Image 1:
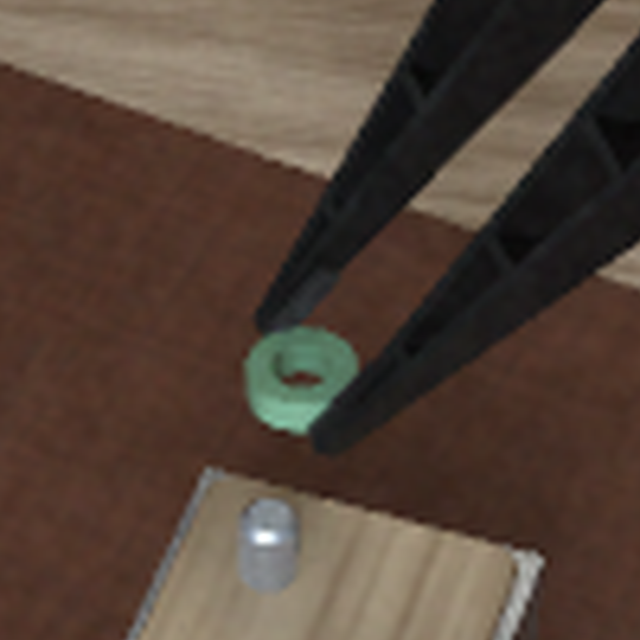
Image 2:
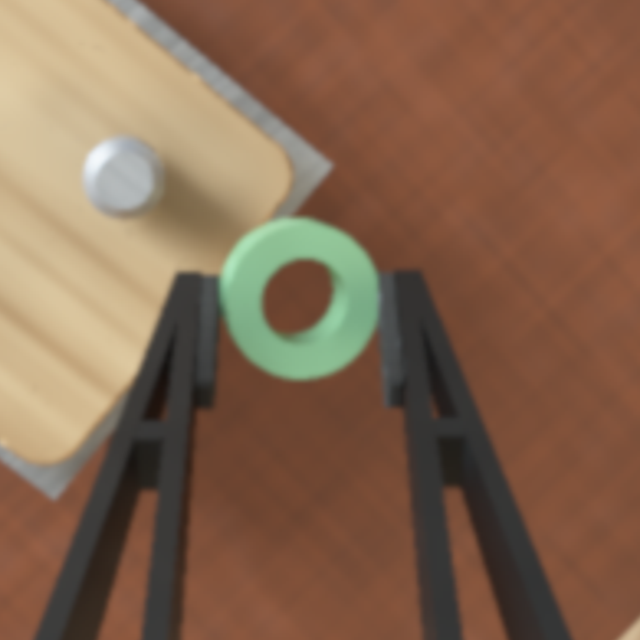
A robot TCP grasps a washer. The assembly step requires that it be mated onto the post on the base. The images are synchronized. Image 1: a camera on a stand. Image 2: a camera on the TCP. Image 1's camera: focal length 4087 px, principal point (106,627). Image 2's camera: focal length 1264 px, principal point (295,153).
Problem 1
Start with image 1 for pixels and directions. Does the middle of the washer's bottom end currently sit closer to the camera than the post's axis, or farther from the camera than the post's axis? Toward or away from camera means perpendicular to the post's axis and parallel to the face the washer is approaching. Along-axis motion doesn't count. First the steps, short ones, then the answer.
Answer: Leading end at (302,393), post at (269,515)
Gap along the axis ≈ 3.1 mm
Pushed straight on, it lands at (302,405)
Its miss has a component of 109.9 px farther from the camera
Scale that way ≈ 4.55 px/mm
Offset = 109.9 / 4.55 = 24.2 mm
=> Farther

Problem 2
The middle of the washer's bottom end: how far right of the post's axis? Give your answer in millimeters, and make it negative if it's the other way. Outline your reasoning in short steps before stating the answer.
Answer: Leading end at (302,393), post at (269,515)
Gap along the axis ≈ 3.1 mm
Pushed straight on, it lands at (302,405)
Its miss has a component of 31.0 px right
Scale that way ≈ 6.0 px/mm
Offset = 31.0 / 6.0 = 5.2 mm
=> 5.2

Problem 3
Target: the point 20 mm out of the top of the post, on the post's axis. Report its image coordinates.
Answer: (270,436)

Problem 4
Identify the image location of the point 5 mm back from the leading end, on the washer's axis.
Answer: (301,372)

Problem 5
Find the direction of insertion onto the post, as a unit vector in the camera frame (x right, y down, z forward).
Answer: [0.02, 0.62, 0.78]

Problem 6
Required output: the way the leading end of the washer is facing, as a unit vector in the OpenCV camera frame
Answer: [0.05, 0.67, 0.74]

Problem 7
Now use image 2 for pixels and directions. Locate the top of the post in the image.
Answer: (124,180)

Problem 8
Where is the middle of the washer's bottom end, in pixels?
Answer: (292,292)

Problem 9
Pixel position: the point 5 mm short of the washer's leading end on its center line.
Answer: (301,299)

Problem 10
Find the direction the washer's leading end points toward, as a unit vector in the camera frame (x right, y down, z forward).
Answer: [-0.21, -0.05, 0.98]

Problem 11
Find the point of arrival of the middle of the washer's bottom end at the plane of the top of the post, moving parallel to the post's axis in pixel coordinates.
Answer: (289,288)

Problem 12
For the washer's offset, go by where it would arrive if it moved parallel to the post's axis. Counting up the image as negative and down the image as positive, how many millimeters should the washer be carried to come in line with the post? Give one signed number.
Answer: -13.8 mm

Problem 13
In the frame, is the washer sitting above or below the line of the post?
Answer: Below
